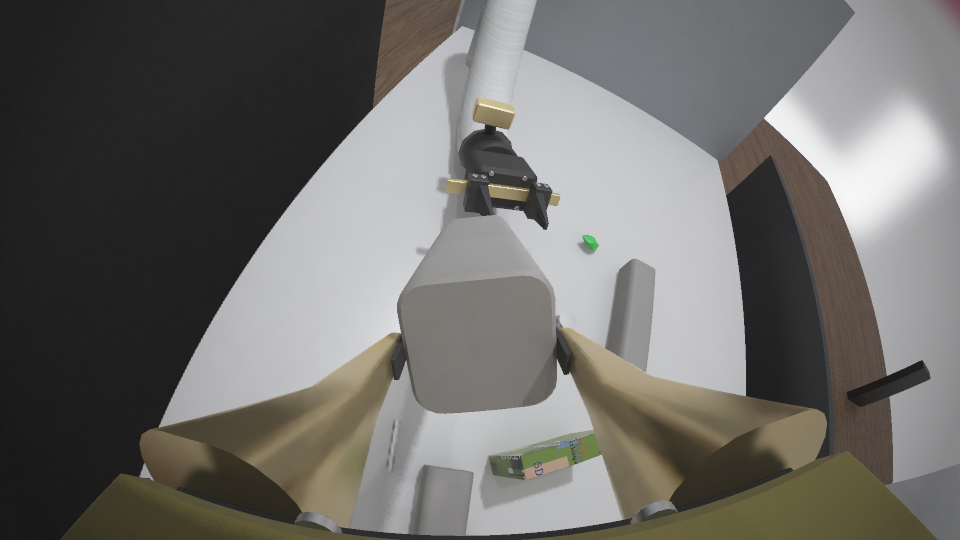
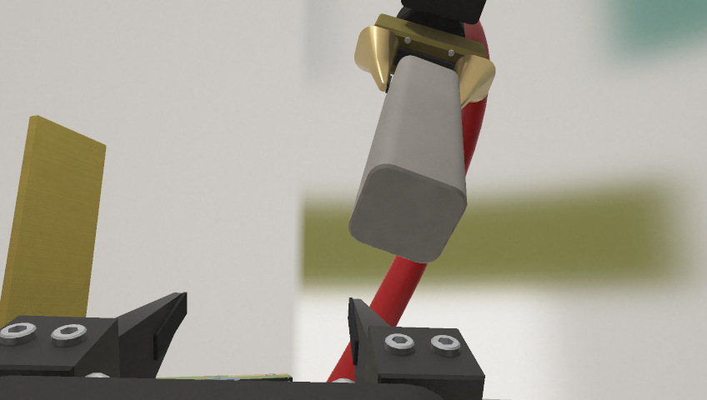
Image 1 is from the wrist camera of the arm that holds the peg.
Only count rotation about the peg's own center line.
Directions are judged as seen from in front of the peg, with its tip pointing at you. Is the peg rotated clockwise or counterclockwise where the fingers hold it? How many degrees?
4° clockwise
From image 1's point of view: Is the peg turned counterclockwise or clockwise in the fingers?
Counterclockwise
